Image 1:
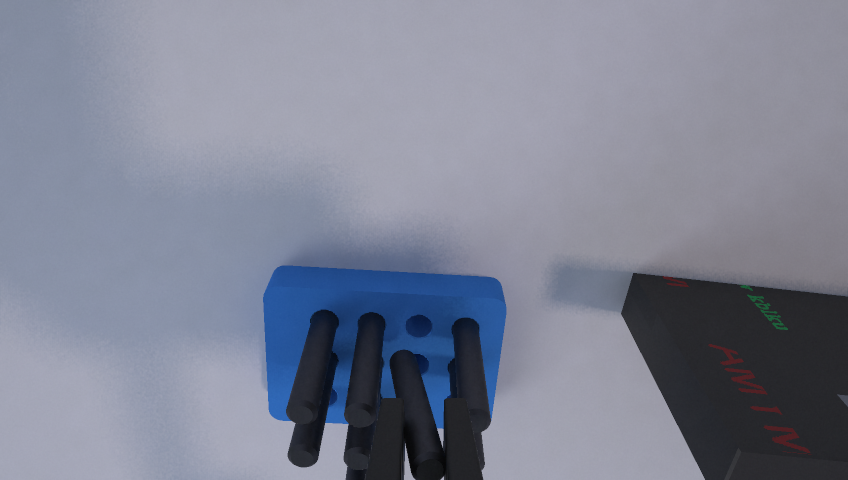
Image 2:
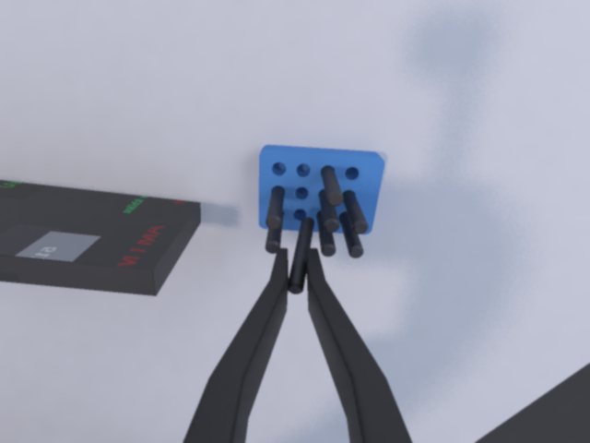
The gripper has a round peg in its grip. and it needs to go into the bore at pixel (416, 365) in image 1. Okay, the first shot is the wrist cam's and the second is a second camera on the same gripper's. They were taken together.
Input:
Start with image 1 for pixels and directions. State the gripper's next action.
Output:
Tilt the round peg's rear end 8° left and 11° away from the camera, pivoting on its tip. Shift the round peg 4 mm right and 12 mm away from the camera. Then guide it straight in.
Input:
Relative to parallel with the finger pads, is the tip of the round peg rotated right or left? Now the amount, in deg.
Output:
Left, 8°
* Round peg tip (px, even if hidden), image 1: [402, 360]
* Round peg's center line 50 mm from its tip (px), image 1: [427, 459]
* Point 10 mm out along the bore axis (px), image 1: [415, 384]
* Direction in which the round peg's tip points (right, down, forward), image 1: [-0.14, -0.26, 0.95]
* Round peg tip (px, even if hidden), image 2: [308, 221]
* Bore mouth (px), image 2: [301, 193]
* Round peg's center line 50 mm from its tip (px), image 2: [296, 283]
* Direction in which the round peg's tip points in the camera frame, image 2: [0.14, -0.60, 0.79]
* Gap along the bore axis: 14 mm
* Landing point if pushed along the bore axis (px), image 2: [307, 211]
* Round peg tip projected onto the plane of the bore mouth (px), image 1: [403, 333]
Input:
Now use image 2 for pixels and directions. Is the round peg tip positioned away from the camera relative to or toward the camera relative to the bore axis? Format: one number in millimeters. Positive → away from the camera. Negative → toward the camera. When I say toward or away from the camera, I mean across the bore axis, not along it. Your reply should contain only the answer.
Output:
12
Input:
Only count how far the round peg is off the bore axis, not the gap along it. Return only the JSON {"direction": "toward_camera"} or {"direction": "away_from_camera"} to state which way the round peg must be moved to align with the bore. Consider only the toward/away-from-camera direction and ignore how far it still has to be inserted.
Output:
{"direction": "toward_camera"}
